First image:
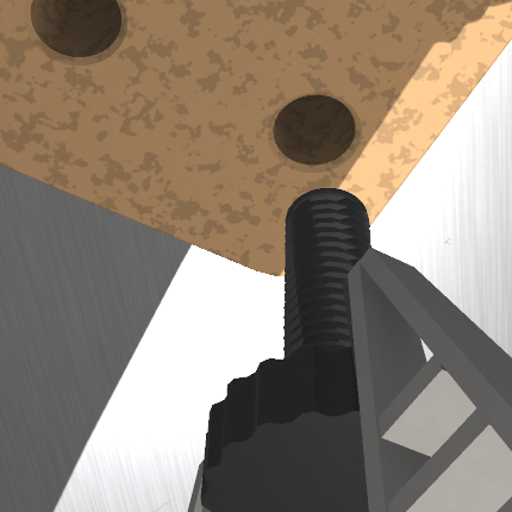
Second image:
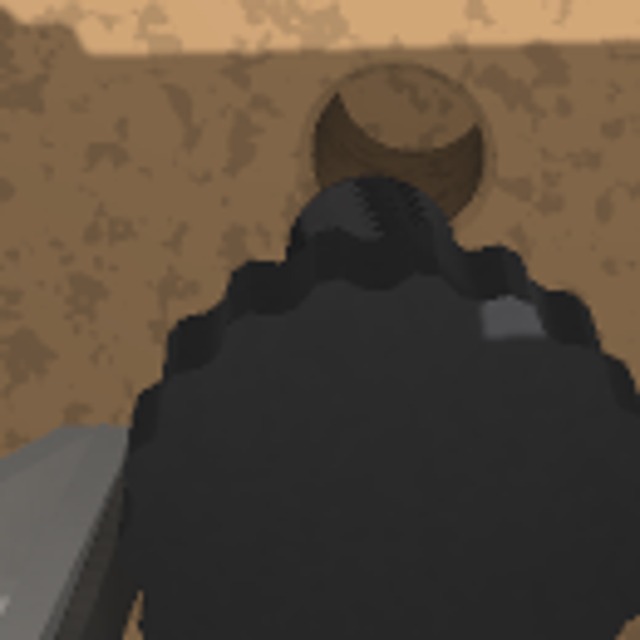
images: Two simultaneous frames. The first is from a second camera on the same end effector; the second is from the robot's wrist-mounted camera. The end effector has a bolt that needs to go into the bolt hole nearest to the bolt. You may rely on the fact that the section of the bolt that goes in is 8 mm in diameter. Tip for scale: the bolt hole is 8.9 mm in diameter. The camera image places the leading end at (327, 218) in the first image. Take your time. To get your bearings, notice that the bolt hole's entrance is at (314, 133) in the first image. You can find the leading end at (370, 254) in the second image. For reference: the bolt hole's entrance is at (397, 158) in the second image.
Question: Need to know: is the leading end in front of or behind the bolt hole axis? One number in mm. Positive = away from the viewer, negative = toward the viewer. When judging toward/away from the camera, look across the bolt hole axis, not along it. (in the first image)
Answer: 0
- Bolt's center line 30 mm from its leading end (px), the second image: (394, 526)
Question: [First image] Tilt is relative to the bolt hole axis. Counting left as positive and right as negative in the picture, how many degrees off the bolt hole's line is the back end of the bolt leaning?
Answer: 4°
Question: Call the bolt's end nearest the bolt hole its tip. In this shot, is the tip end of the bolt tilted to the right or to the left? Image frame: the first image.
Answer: It's tilted to the right.
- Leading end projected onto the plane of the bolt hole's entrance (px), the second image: (390, 161)
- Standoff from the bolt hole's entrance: 16 mm
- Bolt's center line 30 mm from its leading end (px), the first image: (335, 491)
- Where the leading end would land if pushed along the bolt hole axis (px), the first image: (315, 130)
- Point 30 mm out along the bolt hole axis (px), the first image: (340, 323)
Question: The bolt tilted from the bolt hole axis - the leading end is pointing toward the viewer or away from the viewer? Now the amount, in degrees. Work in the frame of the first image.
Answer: Toward, 4°
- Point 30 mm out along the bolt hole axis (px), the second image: (356, 358)
